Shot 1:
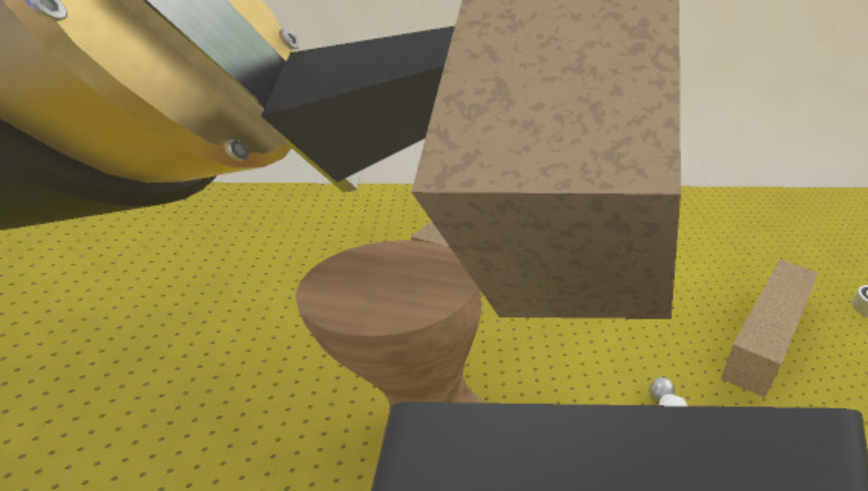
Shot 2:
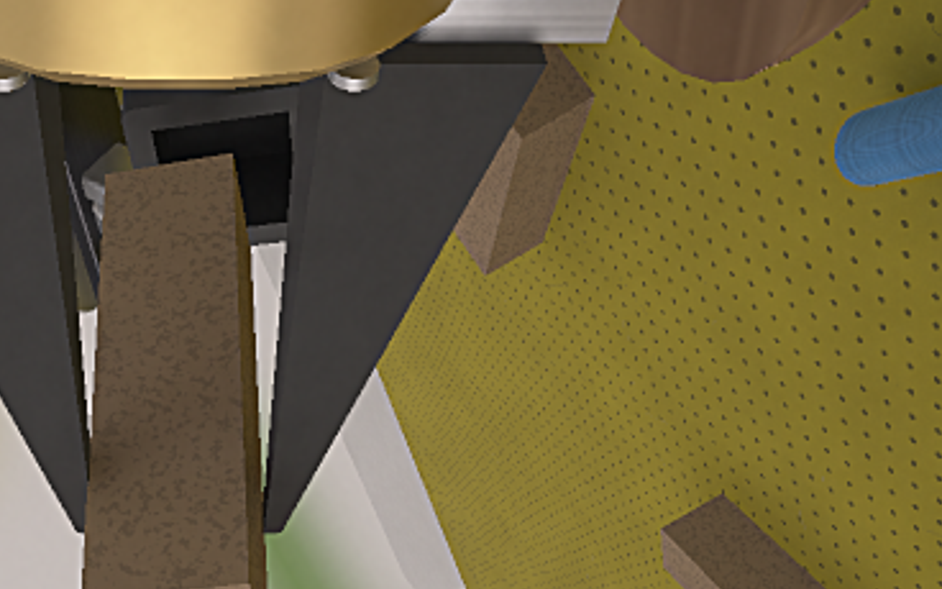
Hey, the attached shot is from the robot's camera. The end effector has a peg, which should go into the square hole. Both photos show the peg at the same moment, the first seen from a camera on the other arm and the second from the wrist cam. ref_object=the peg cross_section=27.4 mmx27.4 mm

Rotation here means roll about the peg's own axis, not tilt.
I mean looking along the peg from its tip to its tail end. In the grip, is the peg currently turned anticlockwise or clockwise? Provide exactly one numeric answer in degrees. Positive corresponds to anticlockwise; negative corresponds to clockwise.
-11

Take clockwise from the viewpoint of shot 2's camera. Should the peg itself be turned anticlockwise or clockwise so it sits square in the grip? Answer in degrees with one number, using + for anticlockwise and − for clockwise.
-11

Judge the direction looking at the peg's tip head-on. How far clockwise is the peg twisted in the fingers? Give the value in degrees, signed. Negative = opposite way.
11

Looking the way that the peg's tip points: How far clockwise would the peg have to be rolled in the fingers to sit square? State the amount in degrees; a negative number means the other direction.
11
